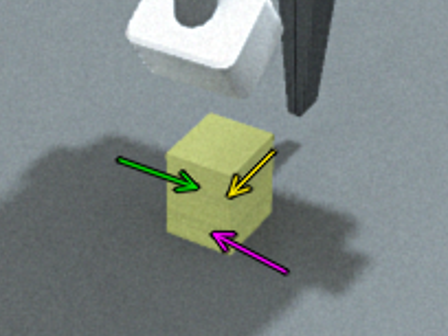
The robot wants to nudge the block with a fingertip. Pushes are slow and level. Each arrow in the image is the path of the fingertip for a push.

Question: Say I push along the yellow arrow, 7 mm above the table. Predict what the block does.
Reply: It slides along with almost no turn.
